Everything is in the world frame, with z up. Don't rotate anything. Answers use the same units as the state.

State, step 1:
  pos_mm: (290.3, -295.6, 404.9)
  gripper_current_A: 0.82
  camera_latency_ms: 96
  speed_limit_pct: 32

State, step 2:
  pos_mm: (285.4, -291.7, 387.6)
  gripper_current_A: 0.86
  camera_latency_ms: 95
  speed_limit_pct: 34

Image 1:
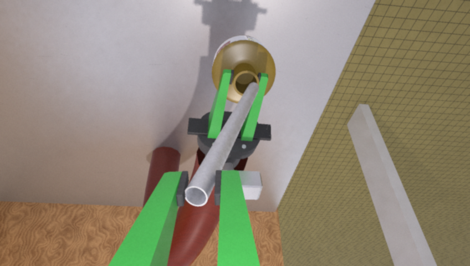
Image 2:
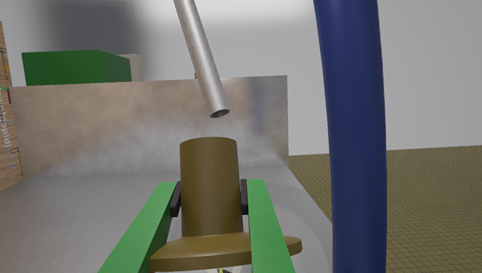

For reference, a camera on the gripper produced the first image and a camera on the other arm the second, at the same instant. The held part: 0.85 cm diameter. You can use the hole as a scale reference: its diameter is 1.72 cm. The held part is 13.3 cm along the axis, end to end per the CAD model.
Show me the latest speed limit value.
34%
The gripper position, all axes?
(285.4, -291.7, 387.6)
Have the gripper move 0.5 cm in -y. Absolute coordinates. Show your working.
Now at (285.4, -291.7, 387.6)
Move by (0.0, -5.0, 0.0)
x: 285.4 + 0.0 = 285.4
y: -291.7 - 5.0 = -296.7
z: 387.6 + 0.0 = 387.6
=> (285.4, -296.7, 387.6)
